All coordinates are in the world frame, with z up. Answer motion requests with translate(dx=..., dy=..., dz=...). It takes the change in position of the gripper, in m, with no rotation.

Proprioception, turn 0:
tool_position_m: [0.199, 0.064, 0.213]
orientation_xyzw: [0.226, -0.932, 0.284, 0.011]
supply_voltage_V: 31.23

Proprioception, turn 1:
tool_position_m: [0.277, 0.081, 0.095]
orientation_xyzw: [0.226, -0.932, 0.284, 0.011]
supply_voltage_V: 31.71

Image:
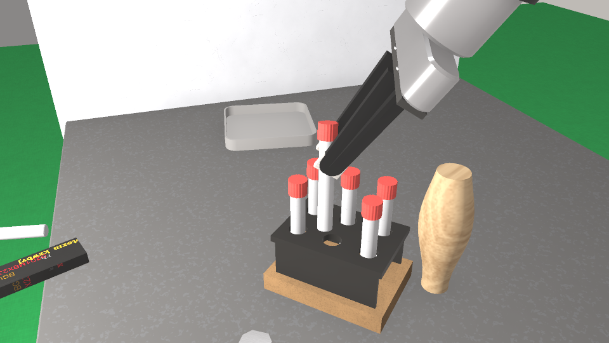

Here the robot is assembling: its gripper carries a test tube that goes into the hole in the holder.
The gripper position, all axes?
[0.277, 0.081, 0.095]
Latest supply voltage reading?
31.71 V
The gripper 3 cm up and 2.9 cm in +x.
translate(dx=0.029, dy=0.000, dz=0.030)
